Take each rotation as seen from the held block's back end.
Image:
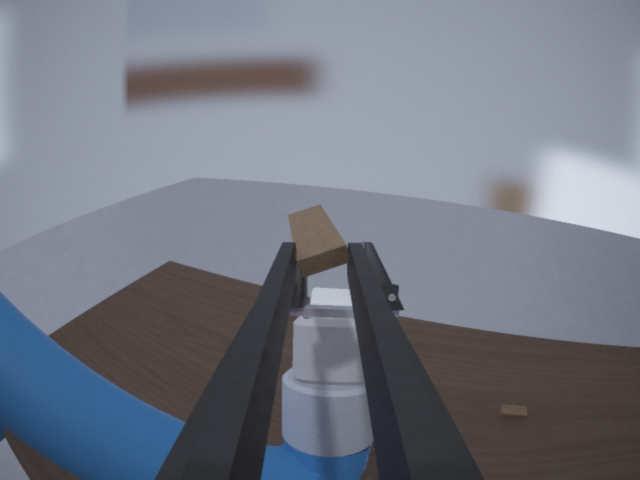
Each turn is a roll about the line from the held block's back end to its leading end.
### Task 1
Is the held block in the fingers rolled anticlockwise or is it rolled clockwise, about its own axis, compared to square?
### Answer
anticlockwise
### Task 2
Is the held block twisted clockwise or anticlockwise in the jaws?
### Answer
anticlockwise
